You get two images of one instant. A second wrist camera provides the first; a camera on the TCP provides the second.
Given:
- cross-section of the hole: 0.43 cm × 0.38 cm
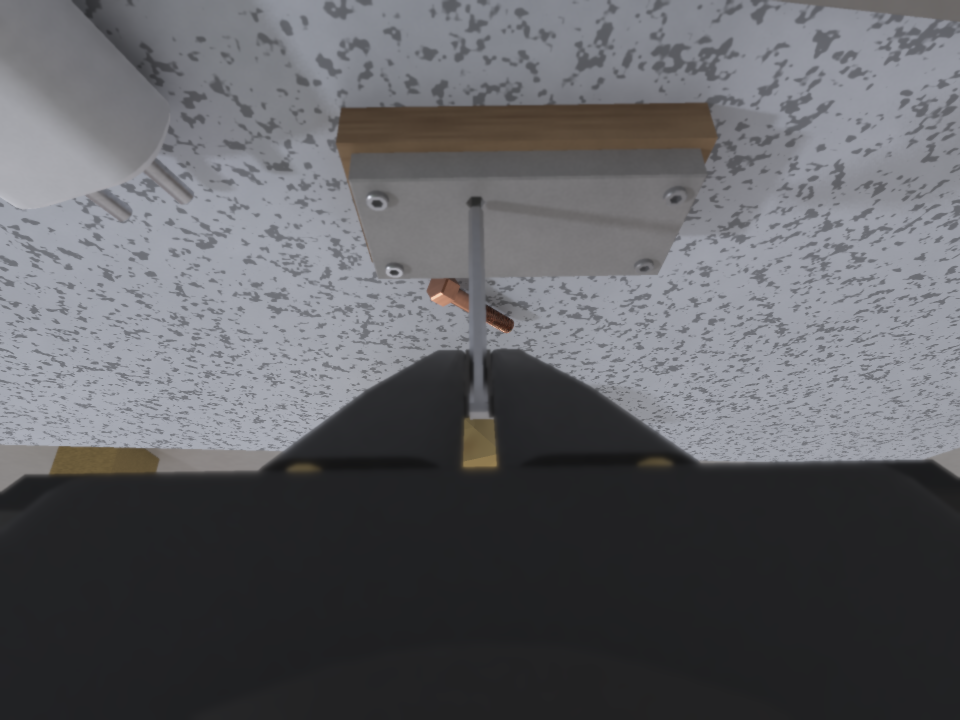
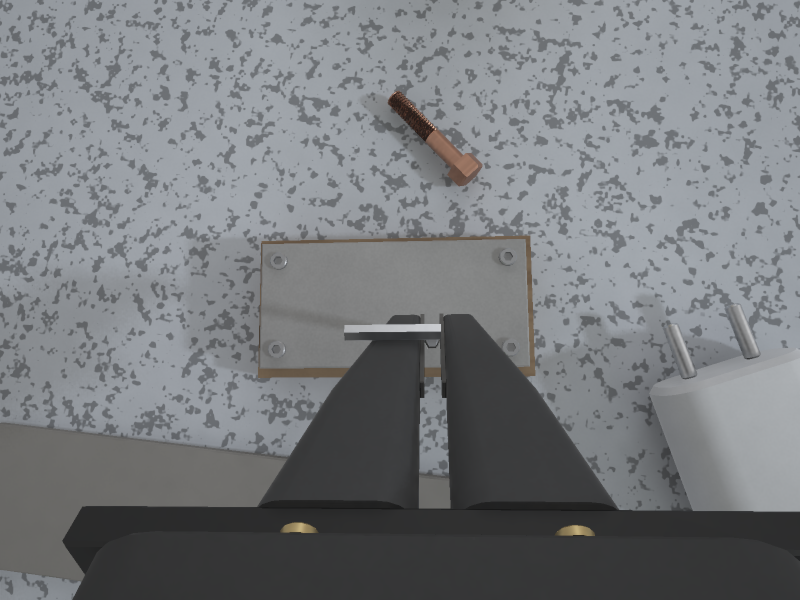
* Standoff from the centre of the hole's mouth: 2.3 mm
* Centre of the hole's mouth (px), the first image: (476, 203)
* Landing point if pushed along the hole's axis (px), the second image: (432, 341)
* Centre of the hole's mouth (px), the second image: (431, 341)
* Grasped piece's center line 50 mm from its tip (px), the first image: (479, 416)
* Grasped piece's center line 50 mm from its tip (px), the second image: (432, 331)
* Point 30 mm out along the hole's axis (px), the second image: (431, 335)
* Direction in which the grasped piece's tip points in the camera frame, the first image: [-0.02, -0.89, 0.45]
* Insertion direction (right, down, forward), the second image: [0.06, 0.12, 0.99]
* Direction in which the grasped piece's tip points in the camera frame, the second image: [0.06, 0.11, 0.99]
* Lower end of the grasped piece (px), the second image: (432, 341)
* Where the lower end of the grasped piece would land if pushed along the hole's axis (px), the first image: (475, 202)
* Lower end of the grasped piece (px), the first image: (475, 210)
